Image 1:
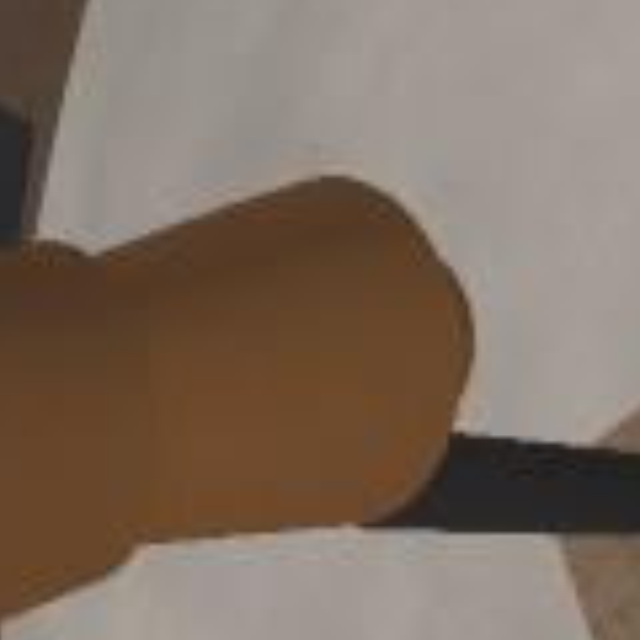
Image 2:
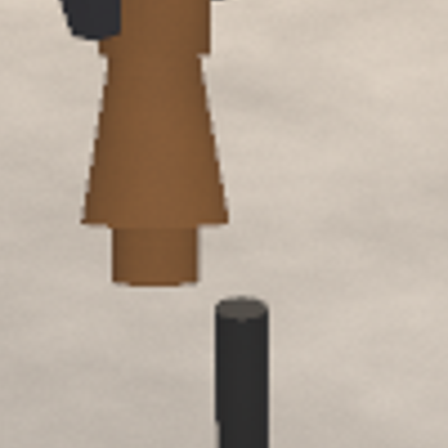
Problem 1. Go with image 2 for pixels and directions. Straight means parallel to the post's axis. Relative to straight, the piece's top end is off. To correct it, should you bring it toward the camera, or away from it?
toward
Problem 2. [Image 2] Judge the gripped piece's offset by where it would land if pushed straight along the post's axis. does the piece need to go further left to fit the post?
no
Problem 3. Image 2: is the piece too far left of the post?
yes
